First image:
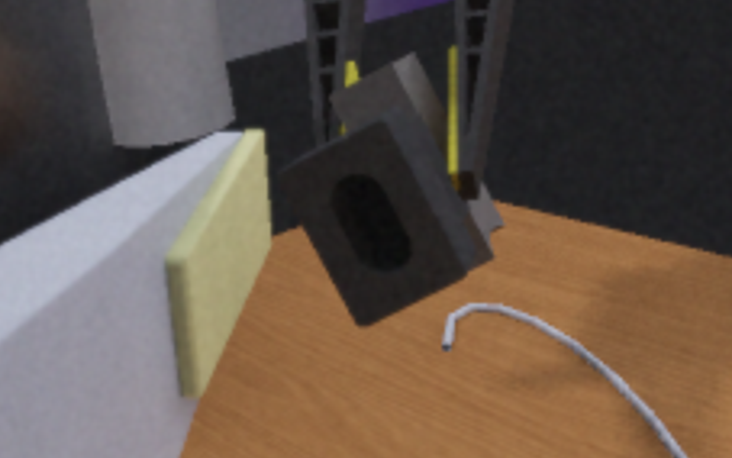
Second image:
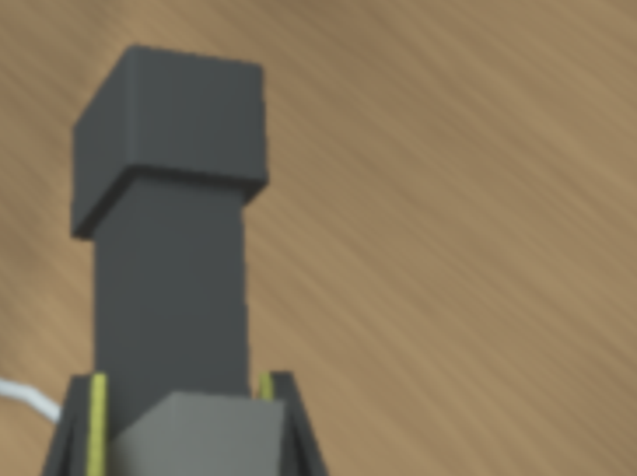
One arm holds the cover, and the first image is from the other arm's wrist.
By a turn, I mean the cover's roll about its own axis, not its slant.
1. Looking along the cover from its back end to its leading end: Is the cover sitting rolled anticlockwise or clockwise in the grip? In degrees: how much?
20 degrees clockwise
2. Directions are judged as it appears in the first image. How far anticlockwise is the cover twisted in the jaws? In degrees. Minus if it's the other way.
20
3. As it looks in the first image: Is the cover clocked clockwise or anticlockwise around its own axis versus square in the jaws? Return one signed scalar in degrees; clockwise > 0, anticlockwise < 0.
-20
